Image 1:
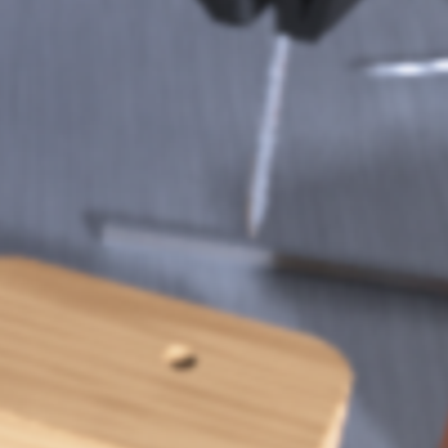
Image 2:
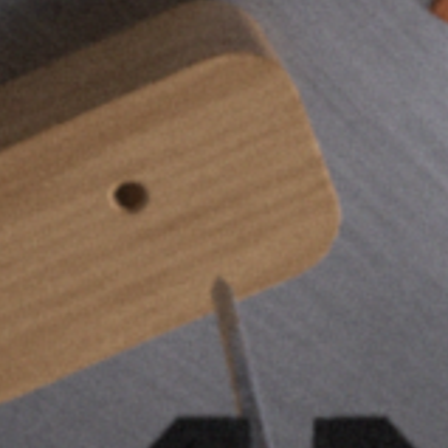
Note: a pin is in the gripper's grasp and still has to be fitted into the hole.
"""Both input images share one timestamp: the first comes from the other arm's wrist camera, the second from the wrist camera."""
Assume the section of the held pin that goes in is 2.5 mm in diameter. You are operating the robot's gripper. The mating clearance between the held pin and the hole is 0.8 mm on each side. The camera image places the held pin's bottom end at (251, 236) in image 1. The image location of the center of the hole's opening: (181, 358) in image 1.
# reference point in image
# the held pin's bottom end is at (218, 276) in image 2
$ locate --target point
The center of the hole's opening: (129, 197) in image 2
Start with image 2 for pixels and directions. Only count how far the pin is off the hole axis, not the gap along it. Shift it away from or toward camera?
Away

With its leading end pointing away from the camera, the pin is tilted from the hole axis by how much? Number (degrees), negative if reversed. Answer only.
4

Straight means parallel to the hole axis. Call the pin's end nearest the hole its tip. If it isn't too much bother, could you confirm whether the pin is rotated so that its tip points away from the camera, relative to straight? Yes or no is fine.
Yes
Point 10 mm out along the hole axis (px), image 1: (186, 308)
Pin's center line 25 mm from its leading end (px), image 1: (274, 76)
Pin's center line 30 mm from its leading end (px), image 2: (255, 436)
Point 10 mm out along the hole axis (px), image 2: (136, 233)
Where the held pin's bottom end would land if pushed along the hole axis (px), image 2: (186, 173)
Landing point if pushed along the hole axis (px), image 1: (231, 373)
